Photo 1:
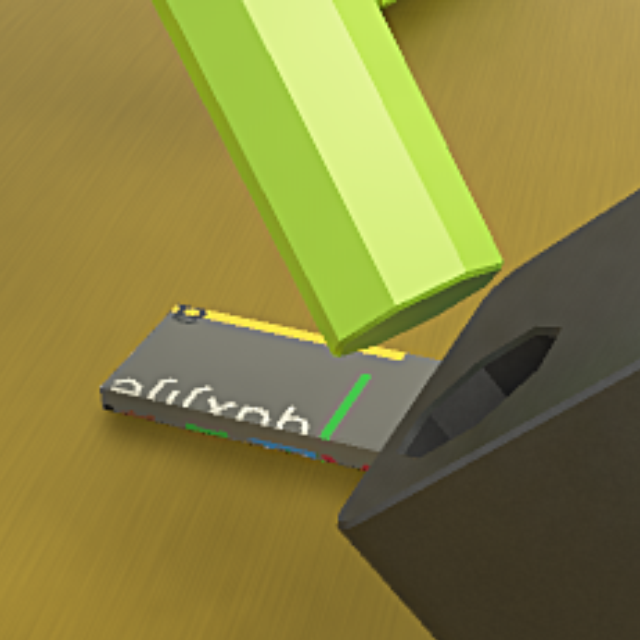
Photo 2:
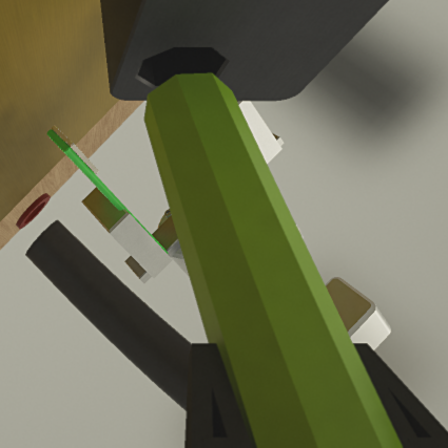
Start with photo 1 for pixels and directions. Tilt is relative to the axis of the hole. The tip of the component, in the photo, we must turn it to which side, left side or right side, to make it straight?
right
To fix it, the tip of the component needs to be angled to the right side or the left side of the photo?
It needs to be angled to the right side.
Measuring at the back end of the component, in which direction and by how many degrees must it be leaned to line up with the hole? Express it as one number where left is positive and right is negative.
+12°
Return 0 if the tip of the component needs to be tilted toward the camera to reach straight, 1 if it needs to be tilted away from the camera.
1
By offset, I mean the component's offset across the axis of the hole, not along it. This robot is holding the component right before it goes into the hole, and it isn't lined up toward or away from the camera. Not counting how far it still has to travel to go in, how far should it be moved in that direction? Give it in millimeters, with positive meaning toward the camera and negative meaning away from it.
+2.0 mm
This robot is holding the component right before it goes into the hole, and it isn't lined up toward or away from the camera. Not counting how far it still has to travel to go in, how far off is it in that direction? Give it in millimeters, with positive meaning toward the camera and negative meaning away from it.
-2.0 mm
